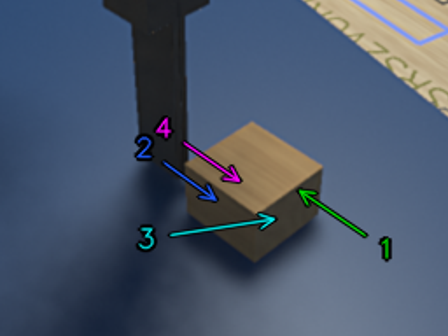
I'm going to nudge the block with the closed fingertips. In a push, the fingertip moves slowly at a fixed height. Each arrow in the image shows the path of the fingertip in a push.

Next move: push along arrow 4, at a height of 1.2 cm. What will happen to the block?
It slides along with almost no turn.
